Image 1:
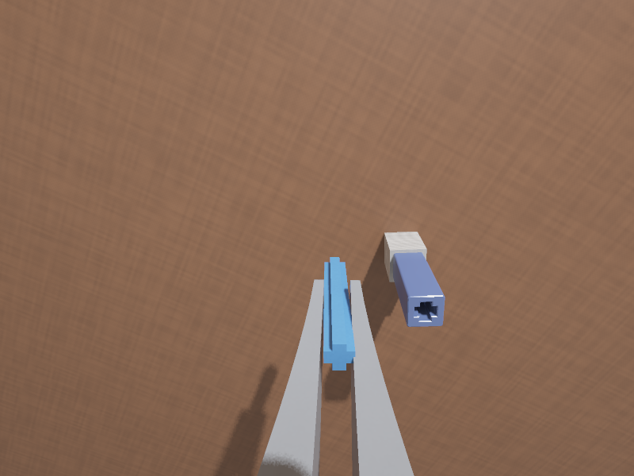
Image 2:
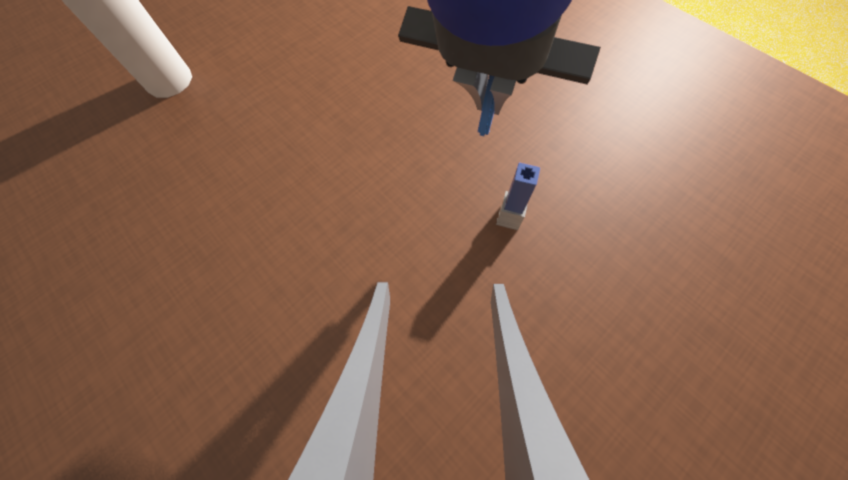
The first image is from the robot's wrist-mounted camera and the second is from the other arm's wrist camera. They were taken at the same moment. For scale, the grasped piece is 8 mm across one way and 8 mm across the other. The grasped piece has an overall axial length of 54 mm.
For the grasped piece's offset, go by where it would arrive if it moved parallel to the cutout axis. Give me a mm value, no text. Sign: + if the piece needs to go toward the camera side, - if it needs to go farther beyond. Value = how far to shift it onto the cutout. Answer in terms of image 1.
-30.0

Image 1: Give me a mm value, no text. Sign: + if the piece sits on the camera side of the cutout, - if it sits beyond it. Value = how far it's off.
30.0

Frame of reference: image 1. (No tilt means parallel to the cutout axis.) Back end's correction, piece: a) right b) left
b

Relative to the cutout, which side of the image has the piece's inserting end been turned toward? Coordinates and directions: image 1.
Left

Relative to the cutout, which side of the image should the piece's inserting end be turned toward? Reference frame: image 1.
Right

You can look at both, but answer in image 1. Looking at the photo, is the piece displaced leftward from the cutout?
Yes

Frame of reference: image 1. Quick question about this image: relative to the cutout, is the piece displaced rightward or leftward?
It's displaced leftward.

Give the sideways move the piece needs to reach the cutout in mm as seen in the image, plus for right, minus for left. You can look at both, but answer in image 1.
+31.6 mm
